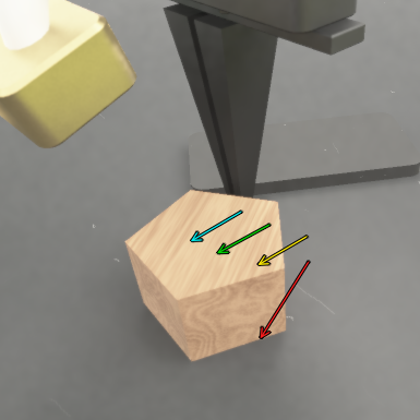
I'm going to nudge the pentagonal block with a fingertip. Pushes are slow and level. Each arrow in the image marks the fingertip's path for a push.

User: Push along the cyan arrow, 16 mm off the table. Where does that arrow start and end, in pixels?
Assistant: From (241, 211) to (191, 240)

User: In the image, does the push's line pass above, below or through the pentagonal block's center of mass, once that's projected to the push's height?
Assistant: Above it

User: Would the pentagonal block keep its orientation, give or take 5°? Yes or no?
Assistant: No
